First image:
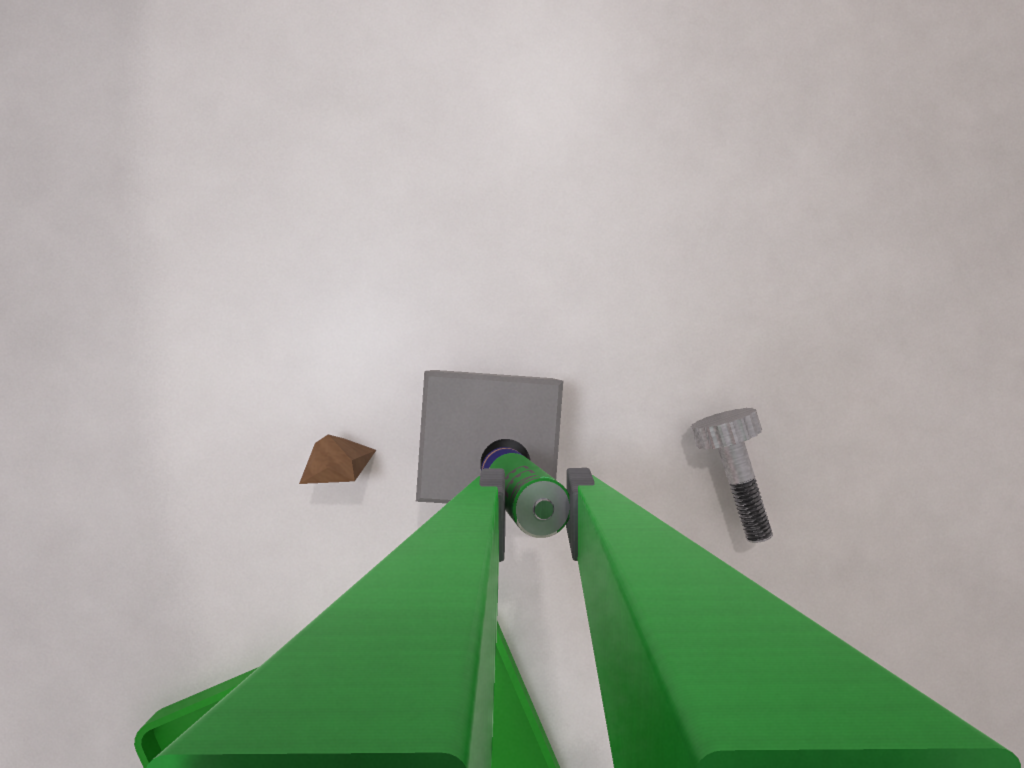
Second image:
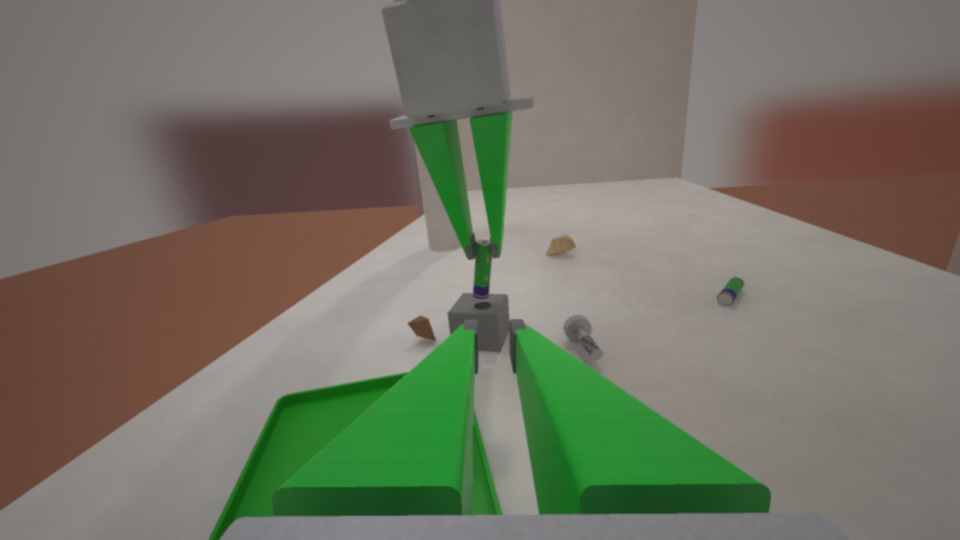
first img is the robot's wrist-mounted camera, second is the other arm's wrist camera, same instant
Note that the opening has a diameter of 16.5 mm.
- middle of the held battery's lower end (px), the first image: (503,469)
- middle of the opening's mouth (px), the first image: (505,464)
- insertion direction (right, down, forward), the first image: [-0.04, -0.03, 1.00]
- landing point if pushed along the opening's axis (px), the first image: (503,464)
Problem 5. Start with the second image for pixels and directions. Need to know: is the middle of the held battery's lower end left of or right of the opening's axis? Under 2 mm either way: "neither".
neither
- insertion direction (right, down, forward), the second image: [0.08, 0.94, 0.33]
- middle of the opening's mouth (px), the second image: (482,305)
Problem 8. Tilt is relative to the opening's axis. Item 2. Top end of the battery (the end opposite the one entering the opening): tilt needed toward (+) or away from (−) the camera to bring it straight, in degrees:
-3°
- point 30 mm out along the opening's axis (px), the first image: (508,480)
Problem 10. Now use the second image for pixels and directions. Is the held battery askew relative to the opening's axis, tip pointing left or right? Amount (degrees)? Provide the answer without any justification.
left, 9 deg
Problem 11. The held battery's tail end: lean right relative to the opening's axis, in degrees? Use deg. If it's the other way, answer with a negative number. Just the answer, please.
9
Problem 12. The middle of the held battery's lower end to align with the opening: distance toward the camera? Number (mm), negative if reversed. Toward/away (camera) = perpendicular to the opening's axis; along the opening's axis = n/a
-0.1
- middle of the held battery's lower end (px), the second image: (480,295)
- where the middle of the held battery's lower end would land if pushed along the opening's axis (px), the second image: (481,305)
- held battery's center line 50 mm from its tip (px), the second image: (484,241)
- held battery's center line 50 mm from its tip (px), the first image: (542,508)
